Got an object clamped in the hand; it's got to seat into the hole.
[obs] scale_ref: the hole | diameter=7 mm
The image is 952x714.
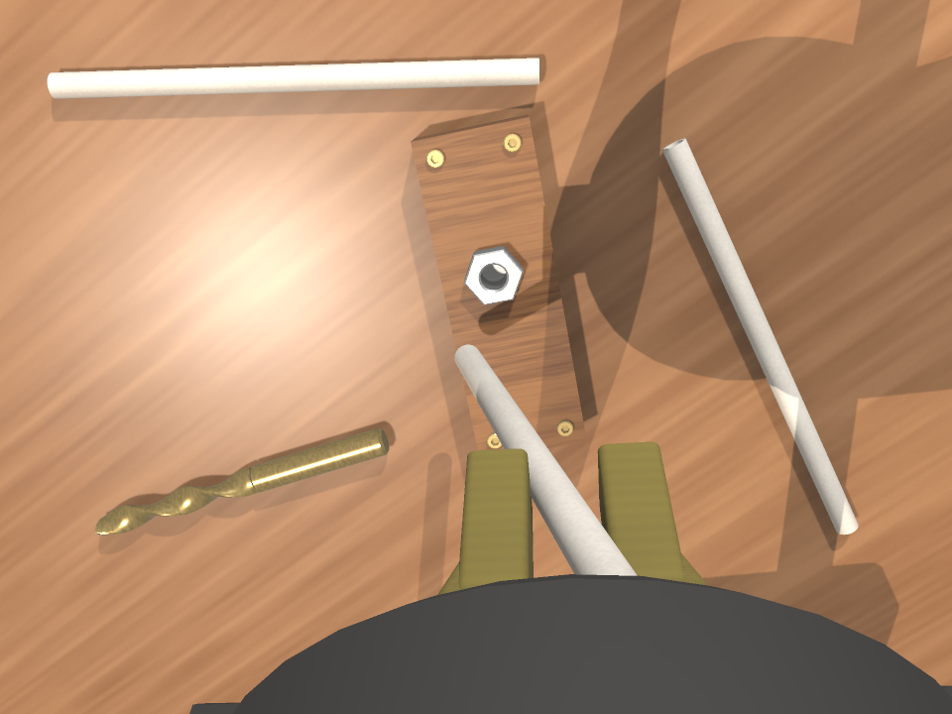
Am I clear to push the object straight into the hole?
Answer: No. Tilt the object's rear end 10° to the left and 4° toward the bottom of the picture, pivoting on its tip. Move the object 7 mm to the right and 18 mm toward the top of the picture. Then slide it straight in.
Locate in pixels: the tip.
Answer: (467, 357)
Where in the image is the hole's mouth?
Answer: (493, 277)
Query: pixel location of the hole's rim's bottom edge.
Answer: (493, 290)
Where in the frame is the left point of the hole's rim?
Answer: (480, 277)
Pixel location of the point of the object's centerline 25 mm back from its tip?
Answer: (483, 383)
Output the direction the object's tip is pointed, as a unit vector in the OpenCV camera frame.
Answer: [-0.15, -0.24, 0.96]
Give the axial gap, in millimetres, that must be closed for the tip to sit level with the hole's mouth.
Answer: Can't tell exactly when looking along the axis: about 2 to 27 mm. A side view would help.
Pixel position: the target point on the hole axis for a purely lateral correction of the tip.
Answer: (493, 289)
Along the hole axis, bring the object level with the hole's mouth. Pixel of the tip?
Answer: (469, 342)
